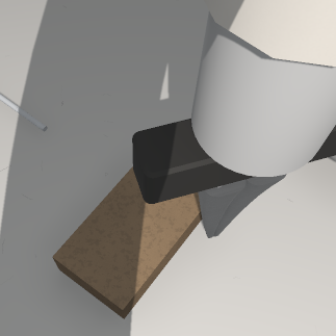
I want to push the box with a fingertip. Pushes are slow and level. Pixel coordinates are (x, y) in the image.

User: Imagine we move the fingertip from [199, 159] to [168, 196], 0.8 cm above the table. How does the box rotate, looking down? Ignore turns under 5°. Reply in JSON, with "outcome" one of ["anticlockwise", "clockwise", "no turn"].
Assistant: {"outcome": "no turn"}
